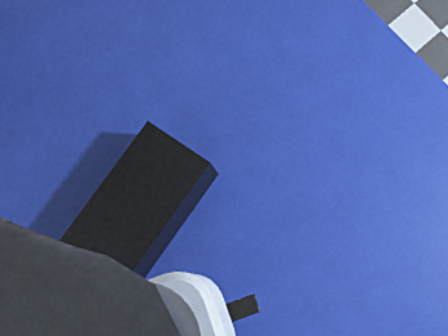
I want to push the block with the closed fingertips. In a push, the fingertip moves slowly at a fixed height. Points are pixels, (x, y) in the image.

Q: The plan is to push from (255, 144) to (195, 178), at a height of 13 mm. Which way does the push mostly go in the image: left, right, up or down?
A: left

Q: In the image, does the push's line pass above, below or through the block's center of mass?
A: Through it

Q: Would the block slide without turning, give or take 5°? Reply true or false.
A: true
